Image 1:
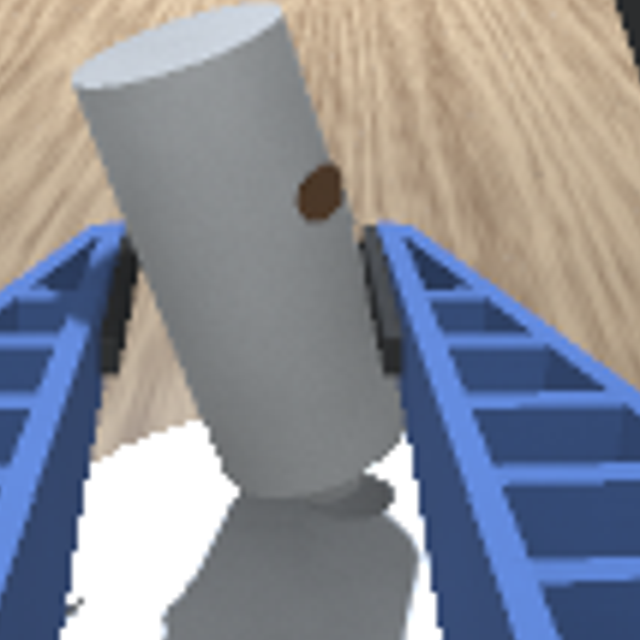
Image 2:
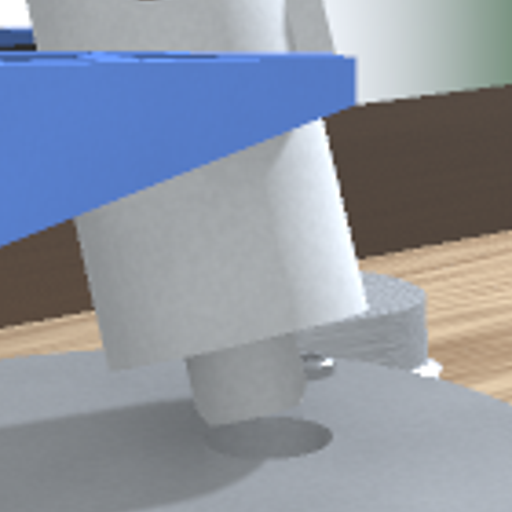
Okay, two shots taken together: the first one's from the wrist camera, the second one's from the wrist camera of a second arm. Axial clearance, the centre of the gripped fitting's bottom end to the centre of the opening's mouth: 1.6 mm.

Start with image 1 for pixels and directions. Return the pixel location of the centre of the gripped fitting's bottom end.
[330, 482]
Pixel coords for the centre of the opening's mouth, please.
[349, 494]
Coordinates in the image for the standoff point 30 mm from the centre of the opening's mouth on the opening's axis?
[356, 295]
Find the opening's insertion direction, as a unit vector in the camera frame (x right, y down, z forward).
[0.00, 0.94, 0.34]
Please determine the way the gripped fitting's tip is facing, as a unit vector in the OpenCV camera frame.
[0.31, 0.89, 0.34]
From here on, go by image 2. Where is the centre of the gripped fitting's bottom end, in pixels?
[255, 413]
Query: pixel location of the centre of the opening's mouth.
[268, 437]
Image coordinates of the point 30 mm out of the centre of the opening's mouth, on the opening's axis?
[259, 134]
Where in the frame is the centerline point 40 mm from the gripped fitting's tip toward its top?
[165, 24]
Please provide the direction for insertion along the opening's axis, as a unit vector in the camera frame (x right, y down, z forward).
[0.03, 0.99, 0.12]
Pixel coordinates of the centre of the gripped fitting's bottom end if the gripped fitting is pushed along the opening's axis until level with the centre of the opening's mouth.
[256, 429]
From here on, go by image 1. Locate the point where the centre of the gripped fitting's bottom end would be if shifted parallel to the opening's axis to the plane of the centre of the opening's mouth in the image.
[330, 491]
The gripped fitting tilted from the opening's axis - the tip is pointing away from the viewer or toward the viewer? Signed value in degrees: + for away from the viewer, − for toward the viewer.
+2
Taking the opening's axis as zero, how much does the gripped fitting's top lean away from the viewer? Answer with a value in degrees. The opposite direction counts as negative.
-2
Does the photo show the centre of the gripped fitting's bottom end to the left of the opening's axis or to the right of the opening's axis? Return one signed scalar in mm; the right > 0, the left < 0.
-3
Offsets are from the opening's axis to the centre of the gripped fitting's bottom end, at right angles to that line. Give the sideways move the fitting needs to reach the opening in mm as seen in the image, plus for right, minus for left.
+3 mm
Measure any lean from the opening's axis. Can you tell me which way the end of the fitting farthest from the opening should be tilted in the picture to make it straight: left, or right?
Right
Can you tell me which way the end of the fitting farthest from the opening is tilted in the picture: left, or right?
Left
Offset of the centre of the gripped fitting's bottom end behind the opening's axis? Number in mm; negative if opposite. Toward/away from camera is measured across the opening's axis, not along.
0
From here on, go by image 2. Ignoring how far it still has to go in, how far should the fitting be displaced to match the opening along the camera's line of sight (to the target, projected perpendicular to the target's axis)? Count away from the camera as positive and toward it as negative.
-2 mm
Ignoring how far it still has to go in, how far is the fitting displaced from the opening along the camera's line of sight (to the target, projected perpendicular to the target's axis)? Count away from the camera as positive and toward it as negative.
+2 mm
